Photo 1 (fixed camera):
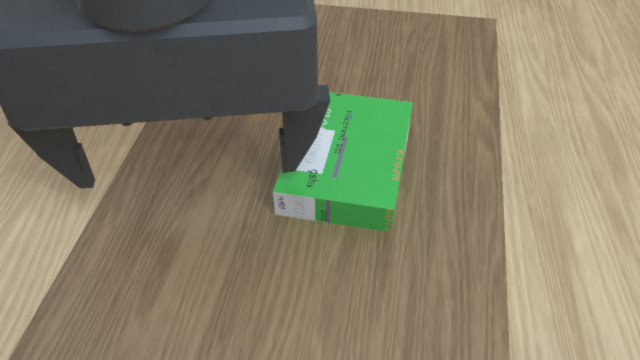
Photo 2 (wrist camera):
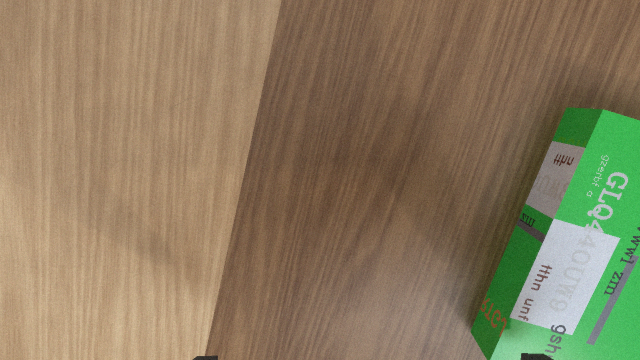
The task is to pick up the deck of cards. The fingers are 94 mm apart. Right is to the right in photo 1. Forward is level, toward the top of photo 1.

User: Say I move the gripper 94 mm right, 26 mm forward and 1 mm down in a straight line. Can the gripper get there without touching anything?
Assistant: Yes
